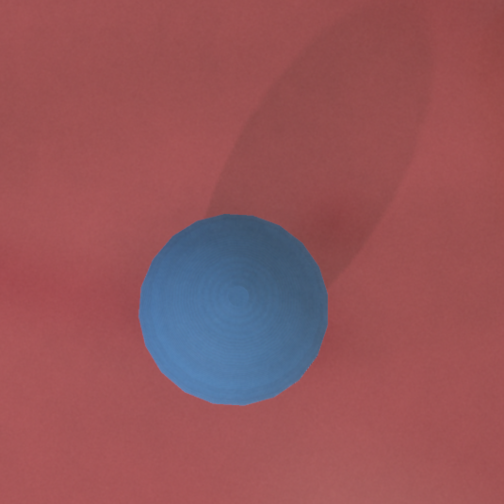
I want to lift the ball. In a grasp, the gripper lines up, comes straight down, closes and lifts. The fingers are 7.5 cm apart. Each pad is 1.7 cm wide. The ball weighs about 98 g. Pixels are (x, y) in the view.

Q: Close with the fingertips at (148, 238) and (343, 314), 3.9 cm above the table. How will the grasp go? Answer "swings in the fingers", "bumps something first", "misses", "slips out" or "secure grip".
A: secure grip
